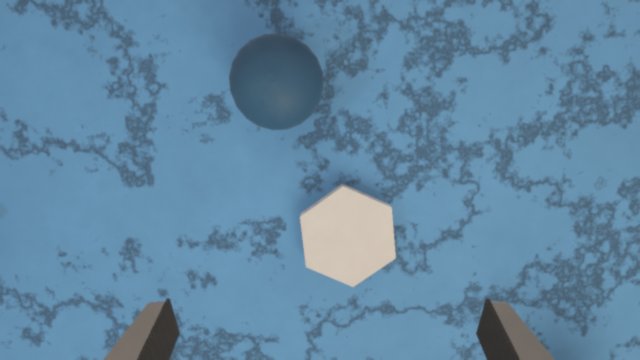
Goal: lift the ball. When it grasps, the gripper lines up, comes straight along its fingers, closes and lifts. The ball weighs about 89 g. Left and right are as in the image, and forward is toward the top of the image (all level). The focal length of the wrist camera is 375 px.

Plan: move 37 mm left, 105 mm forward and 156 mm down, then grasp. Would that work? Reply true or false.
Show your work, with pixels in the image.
Open fingertips: (202, 60) and (345, 58)
Their height above the table: 35 mm
Way in: clear.
The fingers overlap it by 36 mm from their tips.
Width at the pads: 63 mm
Once gripped, the pads press on it about 20° from head-on.
Weight: about 89 g
Center of mass: (277, 83)
The pads can hold that.
Answer: true
